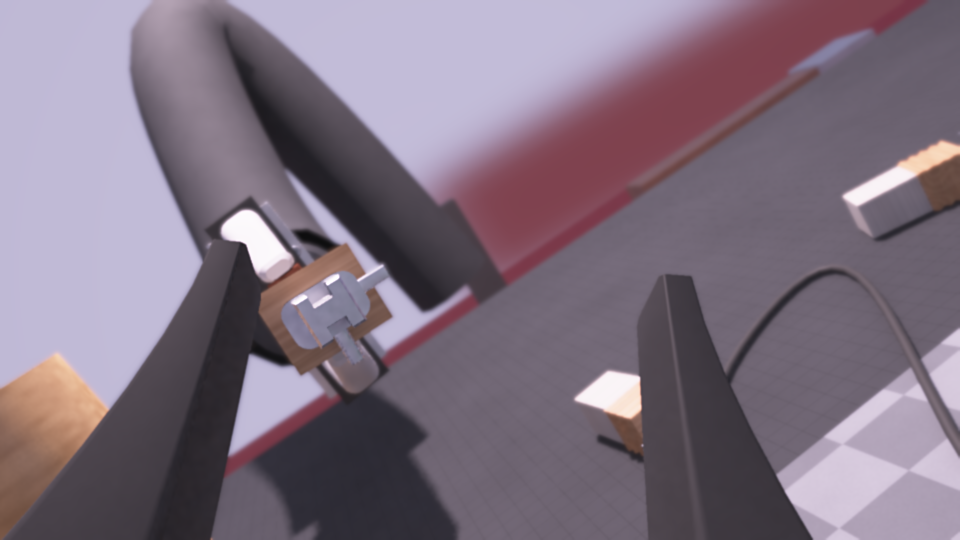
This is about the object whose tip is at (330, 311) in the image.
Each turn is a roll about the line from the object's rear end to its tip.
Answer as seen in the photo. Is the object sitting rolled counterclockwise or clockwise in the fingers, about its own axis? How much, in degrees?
6 degrees clockwise
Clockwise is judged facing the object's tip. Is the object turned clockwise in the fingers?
yes
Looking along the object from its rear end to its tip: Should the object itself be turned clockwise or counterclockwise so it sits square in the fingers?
clockwise
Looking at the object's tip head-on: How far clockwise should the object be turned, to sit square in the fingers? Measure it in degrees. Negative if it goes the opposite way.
-6
